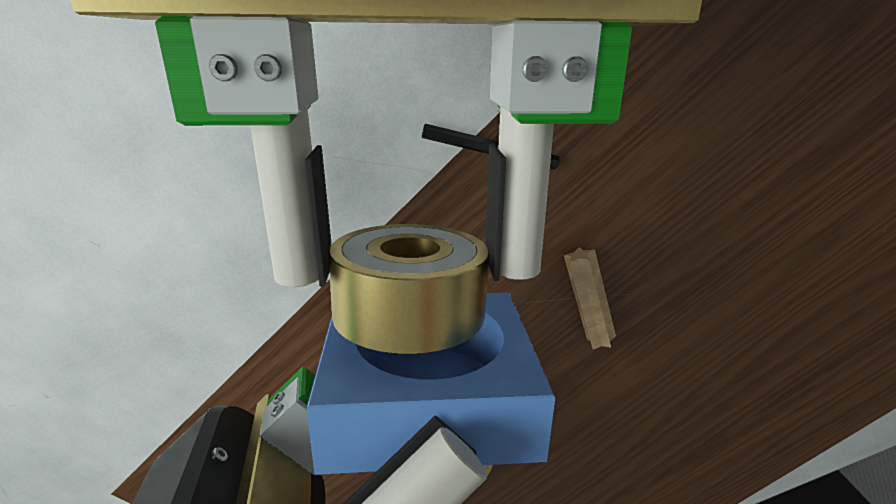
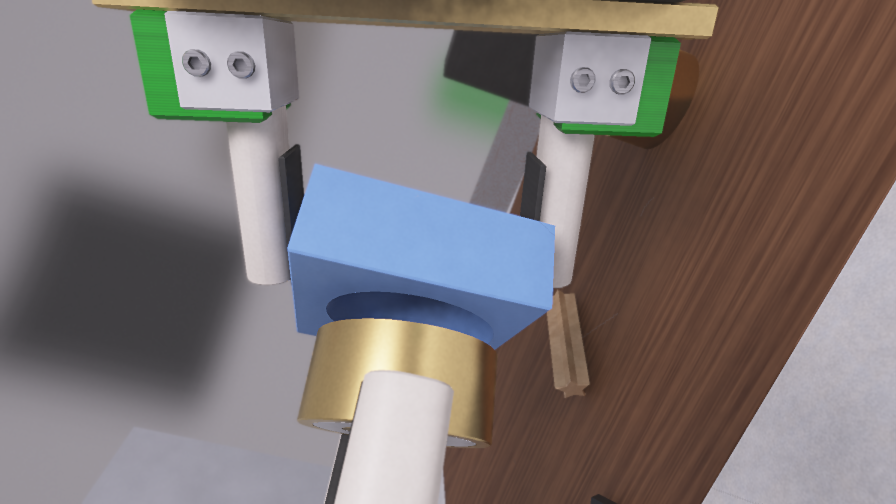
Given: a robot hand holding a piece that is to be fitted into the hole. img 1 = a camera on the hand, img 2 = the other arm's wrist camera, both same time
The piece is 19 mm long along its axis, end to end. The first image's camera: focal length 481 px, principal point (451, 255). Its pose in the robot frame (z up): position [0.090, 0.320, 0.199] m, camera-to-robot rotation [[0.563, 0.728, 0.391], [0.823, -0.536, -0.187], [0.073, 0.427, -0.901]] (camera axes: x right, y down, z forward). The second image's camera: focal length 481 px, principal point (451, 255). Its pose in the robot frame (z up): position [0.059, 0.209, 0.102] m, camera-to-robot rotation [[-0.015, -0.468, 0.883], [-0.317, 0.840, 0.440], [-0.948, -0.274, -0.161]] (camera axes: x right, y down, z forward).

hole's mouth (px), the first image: (430, 333)
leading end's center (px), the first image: (409, 312)
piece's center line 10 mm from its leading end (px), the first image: (409, 278)
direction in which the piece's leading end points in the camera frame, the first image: [-0.04, 0.93, 0.36]
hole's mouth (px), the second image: (410, 325)
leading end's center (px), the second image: (407, 348)
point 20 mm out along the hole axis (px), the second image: (395, 409)
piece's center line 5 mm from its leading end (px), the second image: (404, 370)
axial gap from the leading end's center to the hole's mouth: 7.1 mm
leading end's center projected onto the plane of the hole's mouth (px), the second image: (413, 318)
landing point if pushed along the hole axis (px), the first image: (409, 334)
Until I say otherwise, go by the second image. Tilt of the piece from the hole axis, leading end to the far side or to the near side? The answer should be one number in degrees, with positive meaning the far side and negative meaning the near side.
-1
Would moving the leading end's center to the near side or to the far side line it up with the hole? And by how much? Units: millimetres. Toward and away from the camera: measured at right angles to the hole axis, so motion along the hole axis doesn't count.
5.6 mm to the far side
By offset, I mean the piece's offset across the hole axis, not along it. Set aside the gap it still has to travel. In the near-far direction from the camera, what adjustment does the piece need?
Move it farther from the camera.
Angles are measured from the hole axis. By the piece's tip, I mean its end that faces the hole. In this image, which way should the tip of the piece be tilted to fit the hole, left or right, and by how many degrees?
Right, 2 degrees
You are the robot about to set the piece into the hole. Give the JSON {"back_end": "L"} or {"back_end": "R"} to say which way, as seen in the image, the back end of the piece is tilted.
{"back_end": "R"}
